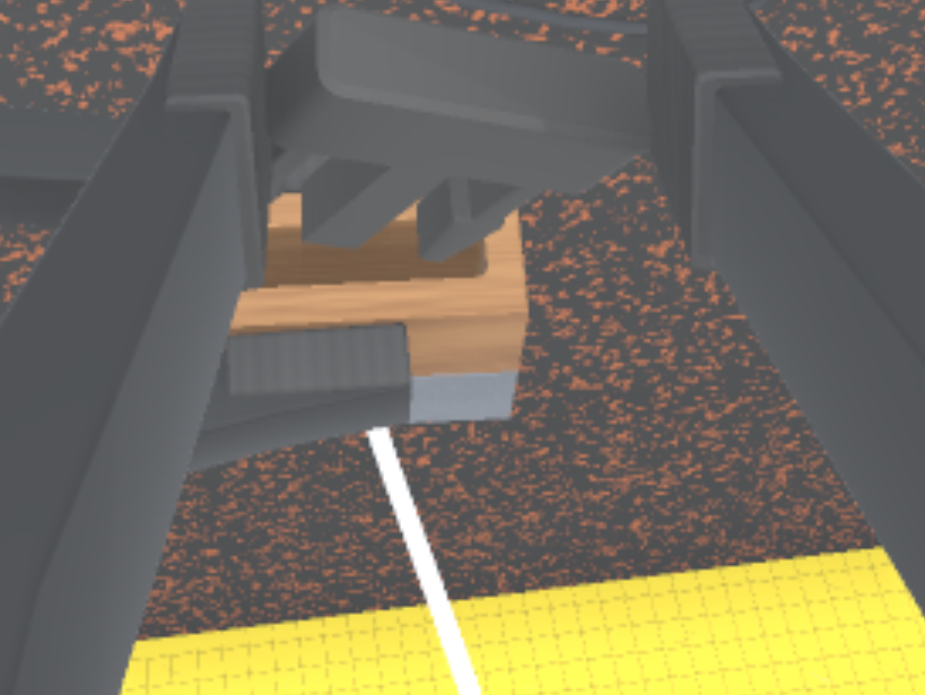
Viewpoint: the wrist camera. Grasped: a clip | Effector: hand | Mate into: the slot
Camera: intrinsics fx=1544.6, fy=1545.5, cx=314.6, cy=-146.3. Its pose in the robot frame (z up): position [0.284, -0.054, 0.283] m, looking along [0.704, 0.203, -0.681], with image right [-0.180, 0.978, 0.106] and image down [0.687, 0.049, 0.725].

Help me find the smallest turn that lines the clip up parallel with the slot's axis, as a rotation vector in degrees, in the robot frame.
[5, -1, 27]
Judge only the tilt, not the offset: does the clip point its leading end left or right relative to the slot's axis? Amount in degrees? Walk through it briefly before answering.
Leading end at (326, 217)
30 mm back along its center line: (435, 126)
If it were straight, that would be at (312, 121)
The difference has a component of 121.5 px right
At about 8.82 px/mm, that's 121.5 / 8.82 = 13.8 mm
Its rear end leans asin(13.8 / 30) = 27° that way, so its leading end points left
So: 27° left
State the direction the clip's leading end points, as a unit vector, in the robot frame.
[0.96, -0.22, -0.17]
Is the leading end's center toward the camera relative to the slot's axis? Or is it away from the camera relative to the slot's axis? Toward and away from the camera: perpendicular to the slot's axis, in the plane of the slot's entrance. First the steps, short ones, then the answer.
Leading end at (326, 217), slot at (346, 252)
Gap along the axis ≈ 17.5 mm
Pushed straight in, it lands at (333, 263)
Its miss has a component of 8.7 px toward the camera
Scale that way ≈ 7.06 px/mm
Offset = 8.7 / 7.06 = 1.2 mm
So: toward
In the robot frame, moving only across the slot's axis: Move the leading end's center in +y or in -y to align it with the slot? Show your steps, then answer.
Move right ≈ 2.1 mm, along [-0.26, 0.97, 0.00]
Move away from the camera ≈ 1.2 mm, along [-0.15, -0.04, -0.99]
y: 2.1 × 0.97 + 1.2 × -0.04 = 2.0 mm
So: +y
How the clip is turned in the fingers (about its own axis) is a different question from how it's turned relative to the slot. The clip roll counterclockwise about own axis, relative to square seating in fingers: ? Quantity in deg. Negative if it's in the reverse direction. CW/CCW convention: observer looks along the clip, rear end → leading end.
0
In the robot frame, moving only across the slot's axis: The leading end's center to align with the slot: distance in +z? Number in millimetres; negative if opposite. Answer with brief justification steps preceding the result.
Move right ≈ 2.1 mm, along [-0.26, 0.97, 0.00]
Move away from the camera ≈ 1.2 mm, along [-0.15, -0.04, -0.99]
z: 2.1 × 0.0 + 1.2 × -0.99 = -1.2 mm
So: -1.2
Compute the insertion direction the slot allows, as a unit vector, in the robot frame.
[0.95, 0.25, -0.16]
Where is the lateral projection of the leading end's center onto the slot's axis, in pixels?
(341, 206)
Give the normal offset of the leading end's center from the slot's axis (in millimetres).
2.4
